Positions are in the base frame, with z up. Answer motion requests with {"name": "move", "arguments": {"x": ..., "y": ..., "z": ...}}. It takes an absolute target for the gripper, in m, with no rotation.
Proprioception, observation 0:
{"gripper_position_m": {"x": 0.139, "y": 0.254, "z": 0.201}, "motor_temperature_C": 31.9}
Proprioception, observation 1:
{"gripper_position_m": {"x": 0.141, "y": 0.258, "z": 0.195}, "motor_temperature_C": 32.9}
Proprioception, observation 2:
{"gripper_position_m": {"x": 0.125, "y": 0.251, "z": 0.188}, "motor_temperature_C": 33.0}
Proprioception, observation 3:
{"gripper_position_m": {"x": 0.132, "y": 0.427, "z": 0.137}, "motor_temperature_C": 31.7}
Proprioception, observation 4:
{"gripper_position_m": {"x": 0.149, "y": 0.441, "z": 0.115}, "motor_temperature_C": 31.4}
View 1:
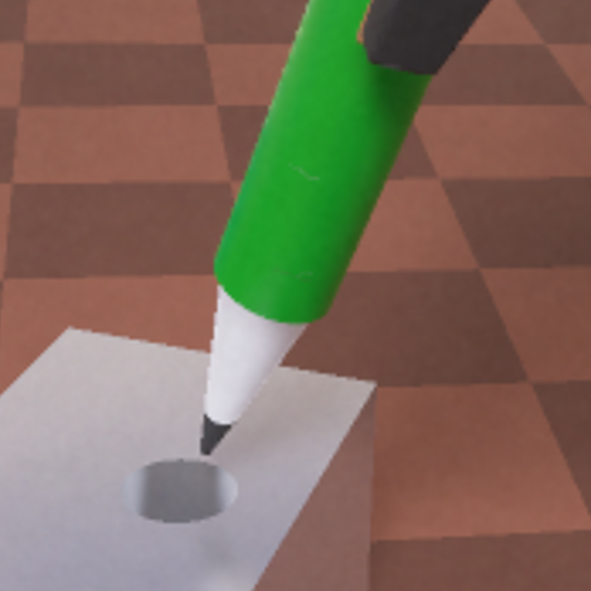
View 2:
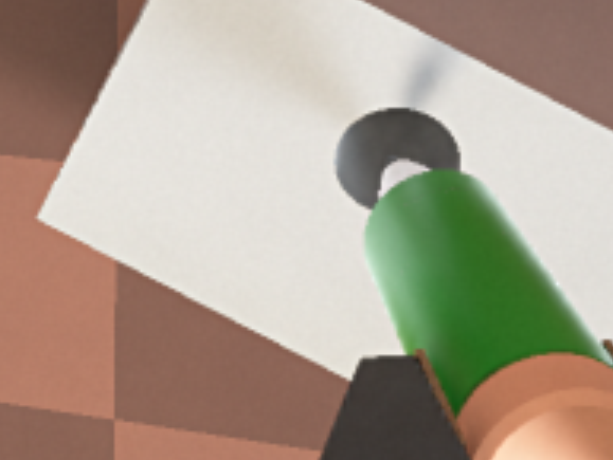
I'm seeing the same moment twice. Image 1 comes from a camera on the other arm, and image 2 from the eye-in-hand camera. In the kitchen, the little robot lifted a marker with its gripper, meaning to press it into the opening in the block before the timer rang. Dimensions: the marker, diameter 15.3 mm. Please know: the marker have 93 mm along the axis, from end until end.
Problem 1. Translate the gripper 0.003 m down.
{"name": "move", "arguments": {"x": 0.149, "y": 0.441, "z": 0.112}}
